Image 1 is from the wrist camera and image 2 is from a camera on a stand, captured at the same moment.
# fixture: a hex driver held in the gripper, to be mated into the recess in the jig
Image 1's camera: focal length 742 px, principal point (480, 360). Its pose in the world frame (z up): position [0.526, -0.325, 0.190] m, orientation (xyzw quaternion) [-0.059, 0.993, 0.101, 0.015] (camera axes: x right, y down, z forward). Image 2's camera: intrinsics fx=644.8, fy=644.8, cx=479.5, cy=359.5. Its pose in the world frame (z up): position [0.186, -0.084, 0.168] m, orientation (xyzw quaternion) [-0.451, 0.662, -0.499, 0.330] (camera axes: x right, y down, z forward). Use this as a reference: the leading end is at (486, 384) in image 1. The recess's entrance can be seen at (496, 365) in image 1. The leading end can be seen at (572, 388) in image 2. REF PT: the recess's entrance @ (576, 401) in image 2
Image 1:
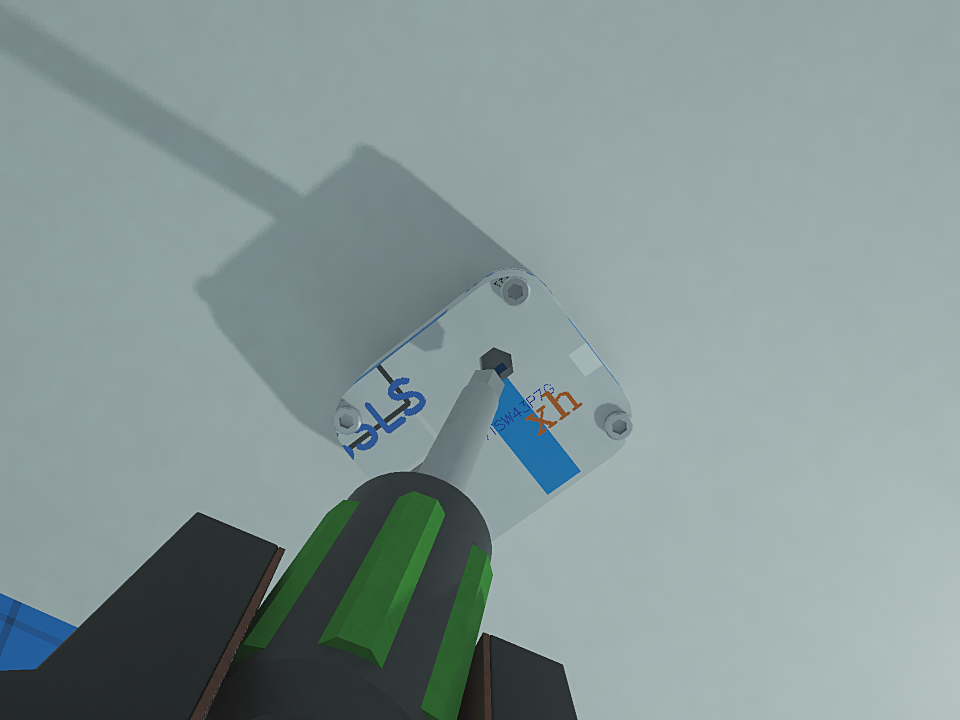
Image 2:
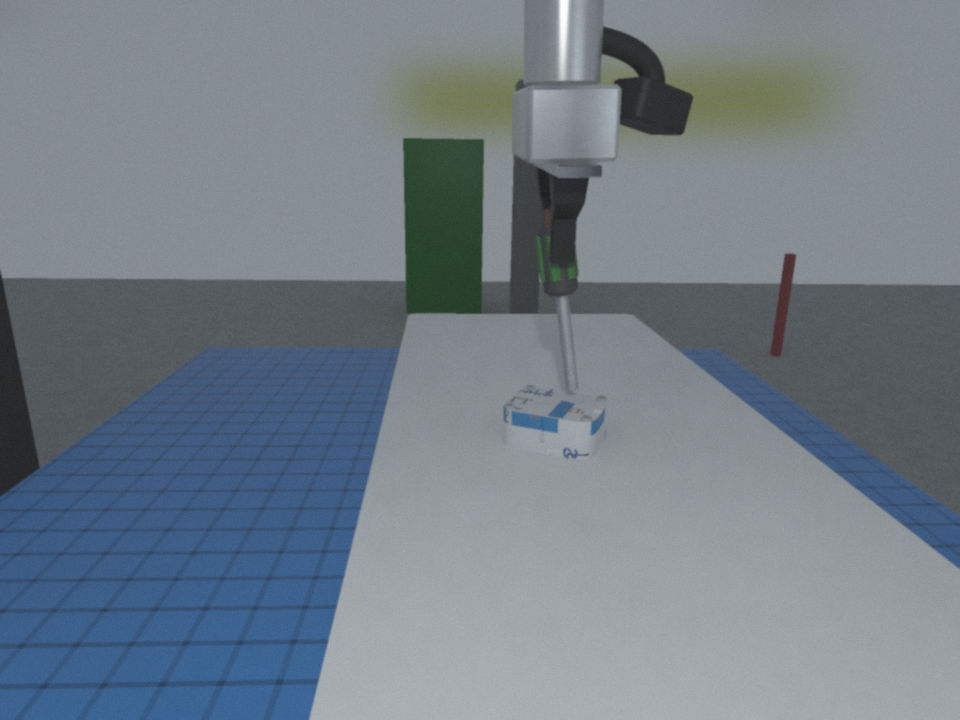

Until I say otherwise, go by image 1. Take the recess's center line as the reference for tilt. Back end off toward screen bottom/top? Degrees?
Toward screen bottom, 6°
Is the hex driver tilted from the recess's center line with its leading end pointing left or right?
right
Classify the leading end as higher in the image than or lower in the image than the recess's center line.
lower
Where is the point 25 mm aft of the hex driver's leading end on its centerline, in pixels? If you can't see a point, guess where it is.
(465, 429)
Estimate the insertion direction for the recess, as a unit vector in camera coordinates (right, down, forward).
[0.04, -0.20, 0.98]
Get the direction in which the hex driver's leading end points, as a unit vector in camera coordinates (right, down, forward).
[0.16, -0.30, 0.94]
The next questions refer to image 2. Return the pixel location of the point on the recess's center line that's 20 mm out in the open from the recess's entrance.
(578, 372)
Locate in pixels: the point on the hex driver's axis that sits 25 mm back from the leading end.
(567, 351)
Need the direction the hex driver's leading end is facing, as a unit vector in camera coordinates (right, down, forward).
[0.14, 0.96, 0.23]
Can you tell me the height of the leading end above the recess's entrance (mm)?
8.6
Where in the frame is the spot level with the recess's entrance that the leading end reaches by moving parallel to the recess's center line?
(571, 401)
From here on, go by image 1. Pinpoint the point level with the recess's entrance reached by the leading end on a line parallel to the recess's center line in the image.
(487, 375)
